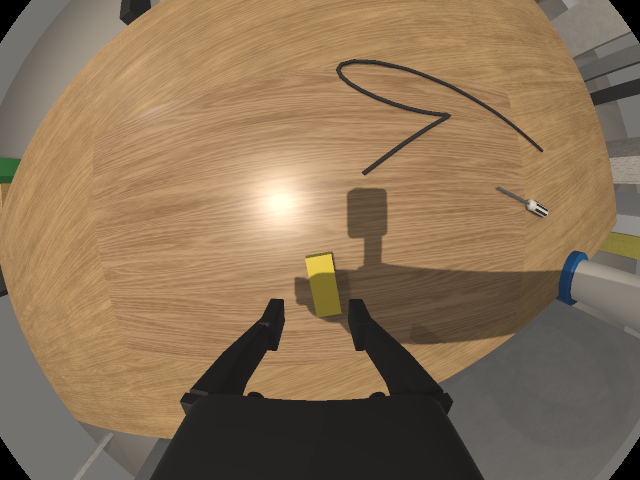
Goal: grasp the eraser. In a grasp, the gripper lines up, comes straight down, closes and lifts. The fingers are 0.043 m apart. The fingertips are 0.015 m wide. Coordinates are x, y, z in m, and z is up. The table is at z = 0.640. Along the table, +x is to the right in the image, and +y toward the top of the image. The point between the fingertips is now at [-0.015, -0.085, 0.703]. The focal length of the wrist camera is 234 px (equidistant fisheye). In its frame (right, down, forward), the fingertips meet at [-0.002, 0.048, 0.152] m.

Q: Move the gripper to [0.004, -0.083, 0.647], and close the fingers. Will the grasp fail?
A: Yes.

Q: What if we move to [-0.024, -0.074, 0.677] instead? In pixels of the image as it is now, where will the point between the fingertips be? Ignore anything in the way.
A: [304, 284]

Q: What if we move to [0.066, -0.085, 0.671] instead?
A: [412, 291]

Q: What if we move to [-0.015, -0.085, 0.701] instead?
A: [316, 309]

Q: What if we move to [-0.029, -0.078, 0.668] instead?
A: [299, 285]

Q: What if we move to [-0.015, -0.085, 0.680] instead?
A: [316, 298]

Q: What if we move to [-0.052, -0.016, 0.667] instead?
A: [269, 207]
